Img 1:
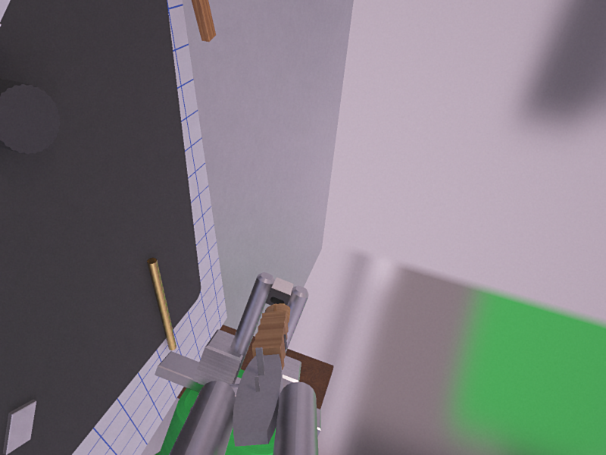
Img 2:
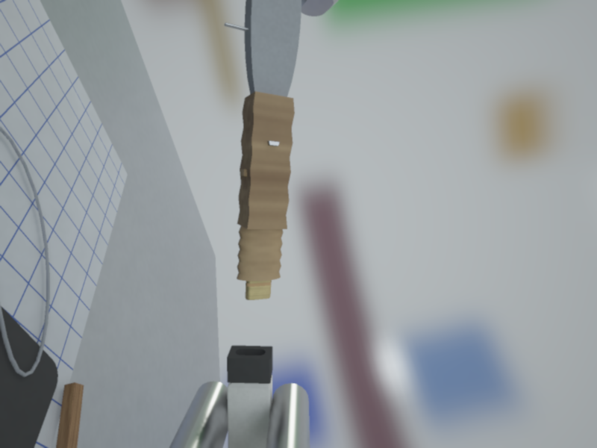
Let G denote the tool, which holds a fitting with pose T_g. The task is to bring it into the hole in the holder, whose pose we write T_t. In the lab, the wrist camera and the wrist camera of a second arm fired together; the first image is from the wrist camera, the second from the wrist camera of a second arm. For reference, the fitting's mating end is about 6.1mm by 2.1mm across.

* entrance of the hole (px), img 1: (277, 301)

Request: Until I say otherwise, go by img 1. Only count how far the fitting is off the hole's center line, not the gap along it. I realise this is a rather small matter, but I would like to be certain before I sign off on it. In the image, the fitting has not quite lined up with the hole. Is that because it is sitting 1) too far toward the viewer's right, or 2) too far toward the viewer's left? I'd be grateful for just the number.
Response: 1
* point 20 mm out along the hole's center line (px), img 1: (270, 319)

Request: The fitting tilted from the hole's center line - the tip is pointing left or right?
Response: left

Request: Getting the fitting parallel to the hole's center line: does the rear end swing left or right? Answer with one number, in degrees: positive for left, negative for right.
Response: 3
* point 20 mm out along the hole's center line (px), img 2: (250, 267)
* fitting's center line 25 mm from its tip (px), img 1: (273, 331)
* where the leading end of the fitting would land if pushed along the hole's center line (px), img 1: (282, 296)
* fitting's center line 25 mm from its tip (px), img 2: (263, 190)
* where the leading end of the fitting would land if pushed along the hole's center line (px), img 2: (257, 345)
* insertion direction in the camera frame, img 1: [0.07, -0.17, 0.98]

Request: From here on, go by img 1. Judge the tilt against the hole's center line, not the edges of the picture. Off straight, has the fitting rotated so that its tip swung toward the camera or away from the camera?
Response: Away from the camera

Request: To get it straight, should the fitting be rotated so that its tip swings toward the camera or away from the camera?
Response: Toward the camera

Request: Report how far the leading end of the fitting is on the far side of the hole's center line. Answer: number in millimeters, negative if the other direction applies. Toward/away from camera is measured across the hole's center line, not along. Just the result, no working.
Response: -3

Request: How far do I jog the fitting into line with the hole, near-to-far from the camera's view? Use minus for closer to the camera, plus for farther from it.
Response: +3 mm

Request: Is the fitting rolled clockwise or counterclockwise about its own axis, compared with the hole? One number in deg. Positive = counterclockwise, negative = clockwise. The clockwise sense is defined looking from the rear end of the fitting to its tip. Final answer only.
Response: 26

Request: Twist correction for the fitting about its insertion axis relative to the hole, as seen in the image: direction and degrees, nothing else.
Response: clockwise 26°
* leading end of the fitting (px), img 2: (257, 298)
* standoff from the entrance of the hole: 12 mm
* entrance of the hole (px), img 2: (250, 352)

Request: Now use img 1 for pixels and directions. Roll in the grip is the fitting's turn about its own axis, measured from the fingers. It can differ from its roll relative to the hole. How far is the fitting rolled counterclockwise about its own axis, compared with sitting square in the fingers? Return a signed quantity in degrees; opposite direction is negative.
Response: 6
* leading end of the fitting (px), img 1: (278, 306)

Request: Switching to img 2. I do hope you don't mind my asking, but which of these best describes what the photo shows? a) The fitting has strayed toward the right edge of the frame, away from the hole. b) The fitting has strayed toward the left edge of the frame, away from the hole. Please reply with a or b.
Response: a

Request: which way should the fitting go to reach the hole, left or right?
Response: left
